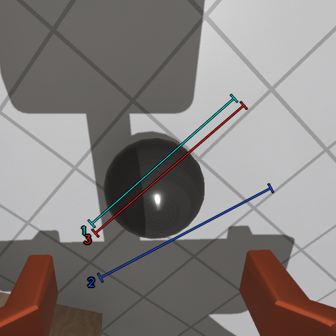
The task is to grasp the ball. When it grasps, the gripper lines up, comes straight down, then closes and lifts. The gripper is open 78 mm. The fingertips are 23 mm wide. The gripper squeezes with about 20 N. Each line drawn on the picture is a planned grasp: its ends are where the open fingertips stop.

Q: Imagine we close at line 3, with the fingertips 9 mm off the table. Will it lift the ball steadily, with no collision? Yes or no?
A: Yes
